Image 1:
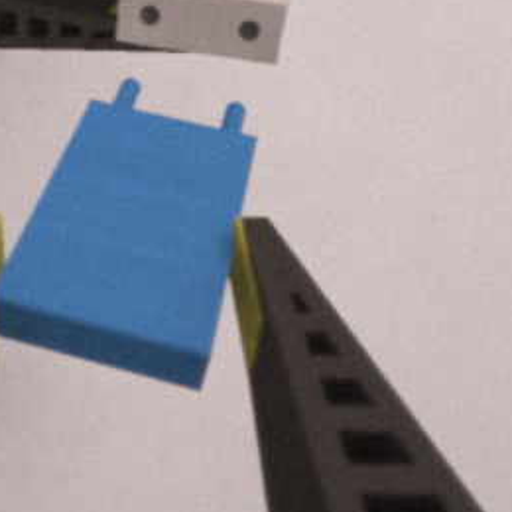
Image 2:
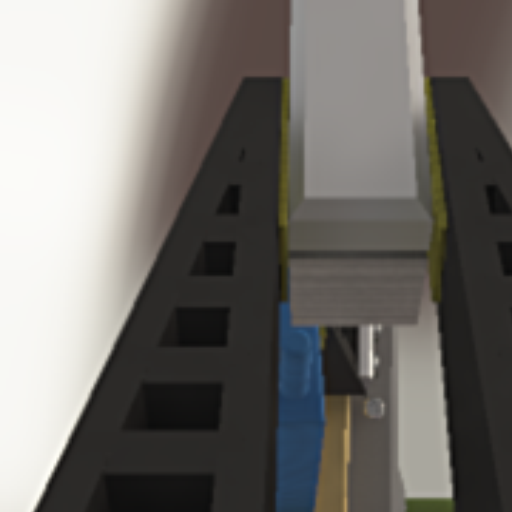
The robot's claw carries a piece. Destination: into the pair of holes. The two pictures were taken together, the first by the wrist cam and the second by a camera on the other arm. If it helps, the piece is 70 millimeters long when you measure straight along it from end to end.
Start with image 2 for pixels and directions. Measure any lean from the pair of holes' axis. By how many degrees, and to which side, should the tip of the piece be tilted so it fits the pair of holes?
2° to the left

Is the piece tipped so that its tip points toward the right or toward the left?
Its tip points toward the right.

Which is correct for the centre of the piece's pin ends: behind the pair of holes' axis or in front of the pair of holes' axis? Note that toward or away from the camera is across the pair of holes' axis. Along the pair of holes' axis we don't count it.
behind

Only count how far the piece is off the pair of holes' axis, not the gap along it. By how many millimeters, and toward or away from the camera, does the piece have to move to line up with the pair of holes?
0.8 mm toward the camera.

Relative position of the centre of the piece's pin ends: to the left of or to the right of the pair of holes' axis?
left

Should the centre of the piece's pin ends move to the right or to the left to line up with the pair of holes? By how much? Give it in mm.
7.4 mm right

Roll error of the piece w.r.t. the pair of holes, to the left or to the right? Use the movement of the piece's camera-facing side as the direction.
right

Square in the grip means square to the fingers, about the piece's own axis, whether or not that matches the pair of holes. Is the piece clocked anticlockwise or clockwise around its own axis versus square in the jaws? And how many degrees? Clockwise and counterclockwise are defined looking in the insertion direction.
5° clockwise
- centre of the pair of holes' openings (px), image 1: x=198, y=23
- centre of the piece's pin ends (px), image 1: x=183, y=97
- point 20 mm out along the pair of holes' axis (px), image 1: x=183, y=64
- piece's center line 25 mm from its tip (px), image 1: x=158, y=166
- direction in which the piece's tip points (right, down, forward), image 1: [0.27, -0.64, 0.72]
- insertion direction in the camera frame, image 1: [0.26, -0.61, 0.75]
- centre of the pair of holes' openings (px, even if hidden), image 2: x=351, y=195
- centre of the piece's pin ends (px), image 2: x=292, y=269
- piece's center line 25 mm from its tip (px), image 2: x=288, y=352
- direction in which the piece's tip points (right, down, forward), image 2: [0.04, -0.59, -0.80]
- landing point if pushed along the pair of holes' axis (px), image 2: x=290, y=188
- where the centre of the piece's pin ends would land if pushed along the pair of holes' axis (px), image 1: x=198, y=55

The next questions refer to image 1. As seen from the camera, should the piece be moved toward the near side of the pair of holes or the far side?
near

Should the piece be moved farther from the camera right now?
No
